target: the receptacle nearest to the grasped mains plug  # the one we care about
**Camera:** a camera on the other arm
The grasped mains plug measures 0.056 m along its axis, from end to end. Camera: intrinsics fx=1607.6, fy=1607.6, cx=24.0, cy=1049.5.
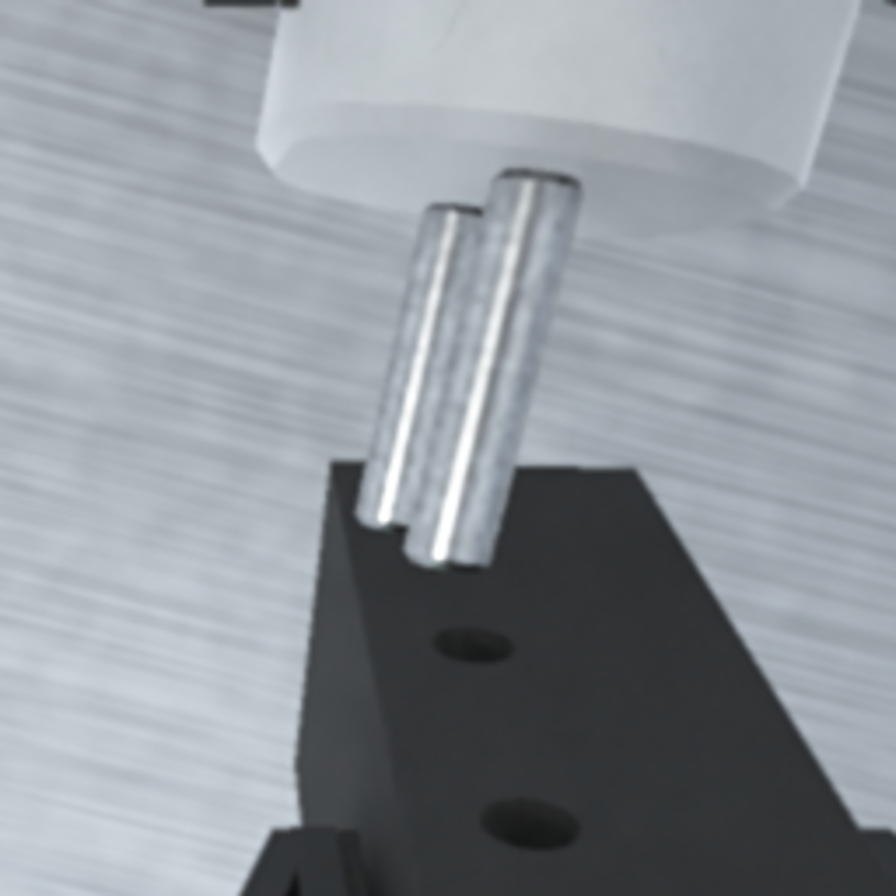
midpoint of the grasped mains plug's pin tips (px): (413, 545)
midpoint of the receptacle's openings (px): (452, 579)
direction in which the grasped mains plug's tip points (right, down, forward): [-0.15, 0.90, 0.40]
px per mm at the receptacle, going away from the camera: 6.3
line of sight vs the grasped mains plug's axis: 85°
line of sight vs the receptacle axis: 68°
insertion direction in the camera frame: [0.00, 0.78, 0.63]
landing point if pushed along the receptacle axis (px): (398, 641)
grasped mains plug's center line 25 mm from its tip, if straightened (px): (495, 22)
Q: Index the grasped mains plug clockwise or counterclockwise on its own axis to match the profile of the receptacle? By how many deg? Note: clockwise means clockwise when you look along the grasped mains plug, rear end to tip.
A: 0°
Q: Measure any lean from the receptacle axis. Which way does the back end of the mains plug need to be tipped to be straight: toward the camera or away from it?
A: The back end needs to be tipped toward the camera.
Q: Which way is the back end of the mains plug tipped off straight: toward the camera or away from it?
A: The back end is tipped away from the camera.
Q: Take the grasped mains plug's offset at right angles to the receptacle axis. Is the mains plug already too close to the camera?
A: Yes
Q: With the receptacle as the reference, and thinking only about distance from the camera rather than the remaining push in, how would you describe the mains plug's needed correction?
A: Further from the camera
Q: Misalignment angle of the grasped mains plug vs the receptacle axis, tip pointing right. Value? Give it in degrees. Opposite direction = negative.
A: -4
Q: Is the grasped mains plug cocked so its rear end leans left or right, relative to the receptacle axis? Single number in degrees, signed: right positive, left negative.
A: 4
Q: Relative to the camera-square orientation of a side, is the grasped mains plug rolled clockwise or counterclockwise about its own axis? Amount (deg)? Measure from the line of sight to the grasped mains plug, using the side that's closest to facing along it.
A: counterclockwise, 11°
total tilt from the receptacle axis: 17°
